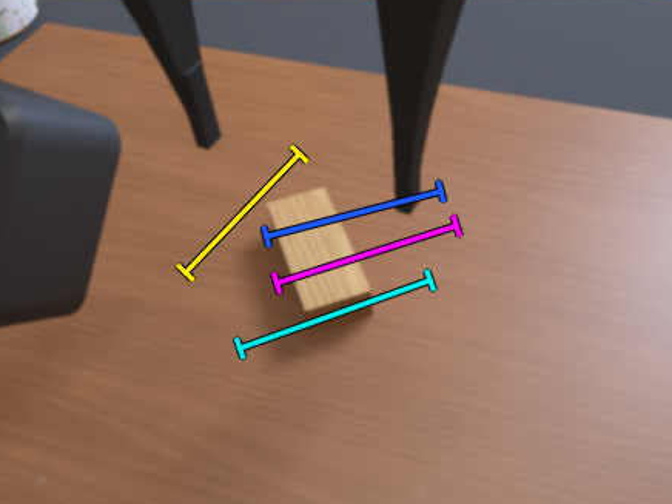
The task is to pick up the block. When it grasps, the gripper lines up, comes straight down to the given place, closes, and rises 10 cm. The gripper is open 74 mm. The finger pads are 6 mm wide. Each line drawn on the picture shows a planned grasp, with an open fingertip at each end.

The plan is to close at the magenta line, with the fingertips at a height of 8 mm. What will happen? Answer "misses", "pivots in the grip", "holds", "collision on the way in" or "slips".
holds
